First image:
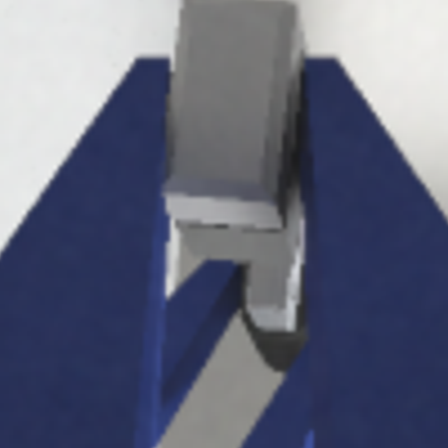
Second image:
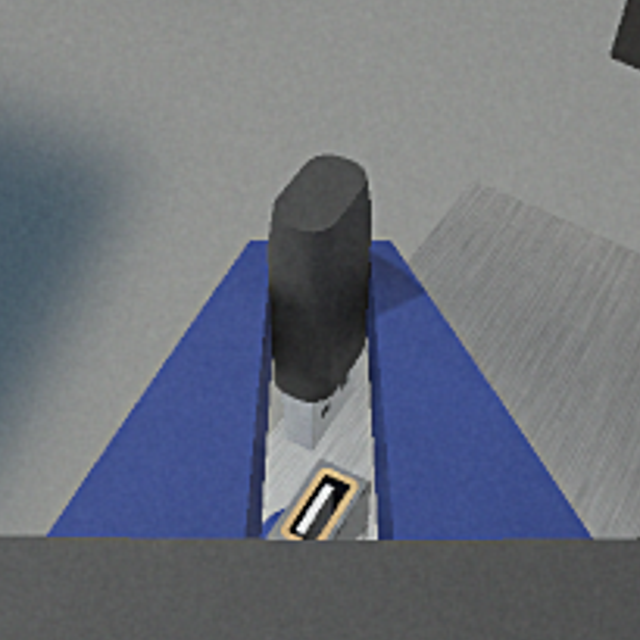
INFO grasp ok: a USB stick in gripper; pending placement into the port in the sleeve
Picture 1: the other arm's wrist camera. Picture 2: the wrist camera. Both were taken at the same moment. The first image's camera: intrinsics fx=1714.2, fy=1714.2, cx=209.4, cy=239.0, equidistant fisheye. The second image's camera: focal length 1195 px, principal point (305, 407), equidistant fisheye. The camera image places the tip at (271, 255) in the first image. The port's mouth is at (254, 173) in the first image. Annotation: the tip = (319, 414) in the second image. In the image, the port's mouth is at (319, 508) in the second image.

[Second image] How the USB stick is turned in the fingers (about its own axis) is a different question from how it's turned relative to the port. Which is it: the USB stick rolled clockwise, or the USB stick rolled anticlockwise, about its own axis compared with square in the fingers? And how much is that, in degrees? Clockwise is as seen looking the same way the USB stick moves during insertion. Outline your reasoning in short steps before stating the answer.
Across its tip, its midline runs from (305, 407) to (334, 420)
Square in the fingers, that would run from (303, 414) to (336, 414)
So it's rolled about 29° clockwise
Answer: 29° clockwise
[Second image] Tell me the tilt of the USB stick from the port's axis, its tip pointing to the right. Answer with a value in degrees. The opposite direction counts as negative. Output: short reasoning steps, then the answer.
Tip at (319, 414)
30 mm back along its center line: (320, 267)
If it were straight, that would be at (320, 267)
The difference has a component of 0.0 px to the right
At about 8.51 px/mm, that's 0.0 / 8.51 = 0.0 mm
Its back end leans asin(0.0 / 30) = 0° that way
Answer: 0
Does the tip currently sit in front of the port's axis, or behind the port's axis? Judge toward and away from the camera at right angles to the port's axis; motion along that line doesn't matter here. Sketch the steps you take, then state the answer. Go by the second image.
The second image: tip at (319, 414), port at (319, 508)
The first image: tip at (271, 255), port at (254, 173)
Let g be the gap along the axis, d the offset away from the second image's camera, and s the offset to the right in the second image
s ≈ 0.0 mm
In the second image it looks 12.9 mm out along the axis: 0.51 g + 0.86 d = 12.9
In the first image it looks 8.9 mm out along the axis: 0.29 g - 0.57 d - 0.77 s = 8.9
Solving: g = 27.8 mm, d = -1.5 mm
Answer: in front
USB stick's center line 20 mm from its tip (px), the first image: (285, 293)
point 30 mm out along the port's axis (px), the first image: (280, 248)
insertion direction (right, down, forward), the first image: [-0.12, -0.24, -0.96]
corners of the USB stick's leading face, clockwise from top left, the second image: (326, 377), (354, 390), (312, 452), (283, 439)
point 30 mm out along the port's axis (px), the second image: (320, 396)
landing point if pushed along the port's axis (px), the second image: (319, 516)
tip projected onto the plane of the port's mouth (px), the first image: (246, 186)
